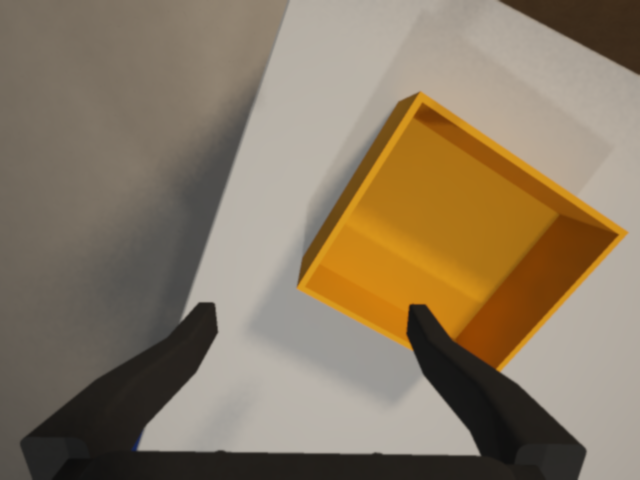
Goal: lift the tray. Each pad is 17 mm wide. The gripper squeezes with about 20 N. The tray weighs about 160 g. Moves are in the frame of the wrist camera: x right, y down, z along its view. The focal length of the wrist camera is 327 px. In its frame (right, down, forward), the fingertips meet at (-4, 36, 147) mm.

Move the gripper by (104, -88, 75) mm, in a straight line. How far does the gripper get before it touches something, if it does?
About 99 mm

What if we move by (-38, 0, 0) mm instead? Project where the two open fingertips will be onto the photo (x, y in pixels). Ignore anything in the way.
(132, 318) and (322, 320)

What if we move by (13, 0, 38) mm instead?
(260, 302) and (411, 303)

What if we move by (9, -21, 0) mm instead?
(236, 273) and (426, 274)

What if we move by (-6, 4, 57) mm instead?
(235, 303) and (373, 304)
